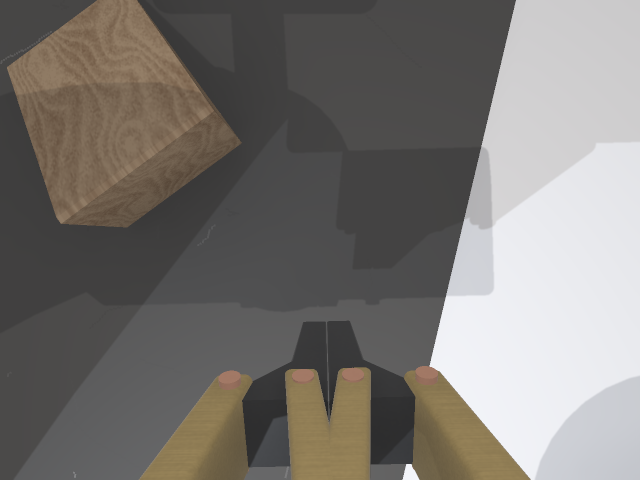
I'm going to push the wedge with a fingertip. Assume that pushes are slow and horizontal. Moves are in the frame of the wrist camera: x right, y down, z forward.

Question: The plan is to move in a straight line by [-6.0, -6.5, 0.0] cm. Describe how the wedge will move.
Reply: It slides along with almost no turn.

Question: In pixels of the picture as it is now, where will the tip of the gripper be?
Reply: [108, 111]

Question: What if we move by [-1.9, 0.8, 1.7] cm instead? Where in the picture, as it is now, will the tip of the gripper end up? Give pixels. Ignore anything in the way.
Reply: [265, 360]
